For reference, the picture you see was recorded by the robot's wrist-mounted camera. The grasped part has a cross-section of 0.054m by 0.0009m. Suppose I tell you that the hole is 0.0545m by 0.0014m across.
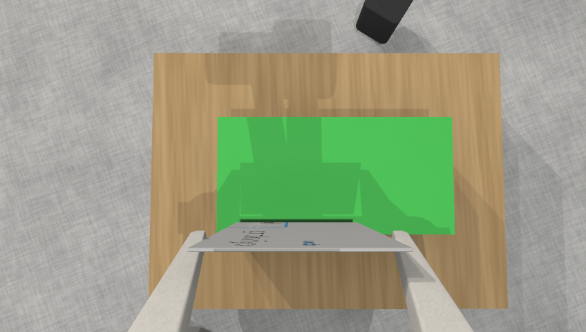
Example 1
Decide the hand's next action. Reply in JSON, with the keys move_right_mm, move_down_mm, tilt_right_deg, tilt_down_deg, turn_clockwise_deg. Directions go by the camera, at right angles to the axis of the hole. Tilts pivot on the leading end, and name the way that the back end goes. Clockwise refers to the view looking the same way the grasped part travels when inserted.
{"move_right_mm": 0.0, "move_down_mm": 0.0, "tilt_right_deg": 0, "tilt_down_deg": 0, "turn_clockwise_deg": 0}
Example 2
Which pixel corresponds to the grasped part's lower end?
[296, 223]
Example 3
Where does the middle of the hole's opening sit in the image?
[296, 221]
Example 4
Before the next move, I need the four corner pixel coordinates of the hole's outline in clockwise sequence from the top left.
[242, 219], [351, 219], [351, 222], [242, 222]
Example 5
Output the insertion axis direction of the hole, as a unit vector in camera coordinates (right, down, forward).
[0.00, 0.07, 1.00]
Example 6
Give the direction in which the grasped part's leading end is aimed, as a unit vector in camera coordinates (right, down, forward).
[0.00, 0.07, 1.00]
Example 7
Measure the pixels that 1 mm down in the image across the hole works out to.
2.1
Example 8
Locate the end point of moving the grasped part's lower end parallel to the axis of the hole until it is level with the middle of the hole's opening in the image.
[296, 221]
